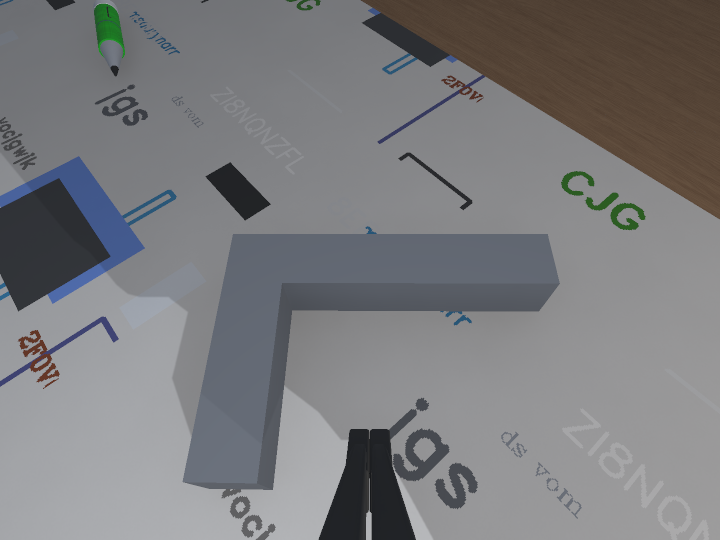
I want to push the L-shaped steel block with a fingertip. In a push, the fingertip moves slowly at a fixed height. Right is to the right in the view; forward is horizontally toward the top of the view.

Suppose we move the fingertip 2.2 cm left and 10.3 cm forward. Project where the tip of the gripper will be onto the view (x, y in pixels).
(323, 230)

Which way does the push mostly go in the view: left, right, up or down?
up

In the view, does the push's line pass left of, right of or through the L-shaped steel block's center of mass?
Through it

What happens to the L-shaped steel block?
It slides along with almost no turn.

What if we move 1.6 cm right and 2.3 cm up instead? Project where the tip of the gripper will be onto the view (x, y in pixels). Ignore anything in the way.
(416, 435)

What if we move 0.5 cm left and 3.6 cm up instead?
(353, 428)
